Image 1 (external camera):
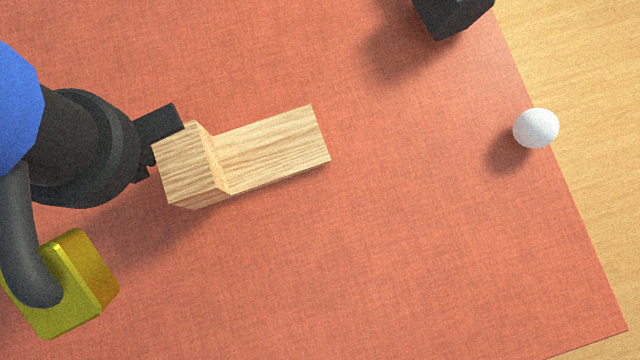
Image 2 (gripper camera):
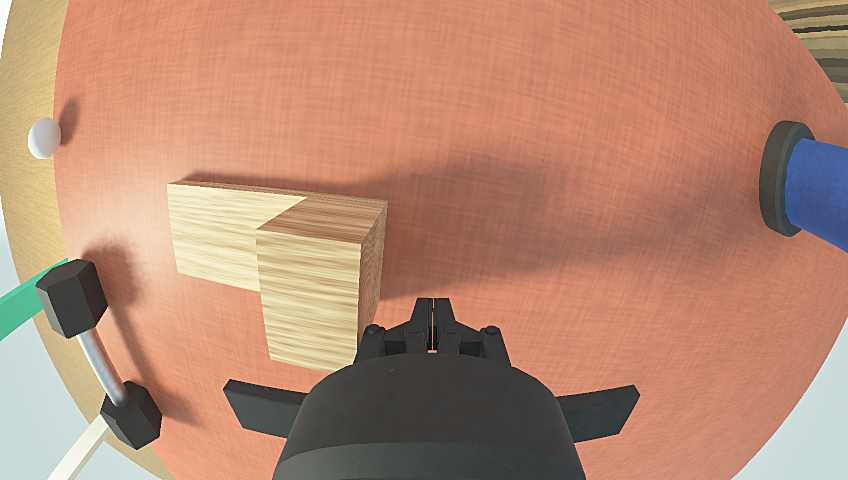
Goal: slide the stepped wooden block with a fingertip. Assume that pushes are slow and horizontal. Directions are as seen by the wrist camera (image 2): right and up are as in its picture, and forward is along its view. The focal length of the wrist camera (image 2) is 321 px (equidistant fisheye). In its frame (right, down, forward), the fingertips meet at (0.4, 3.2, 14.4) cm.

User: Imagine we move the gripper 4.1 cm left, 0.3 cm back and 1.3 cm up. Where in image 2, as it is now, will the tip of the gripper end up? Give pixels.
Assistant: (340, 282)

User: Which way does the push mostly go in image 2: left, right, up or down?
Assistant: left

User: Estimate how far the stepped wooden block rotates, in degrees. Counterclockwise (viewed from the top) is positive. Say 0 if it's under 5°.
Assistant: 0

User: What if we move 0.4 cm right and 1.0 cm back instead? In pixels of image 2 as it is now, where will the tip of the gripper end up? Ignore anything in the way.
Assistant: (444, 314)
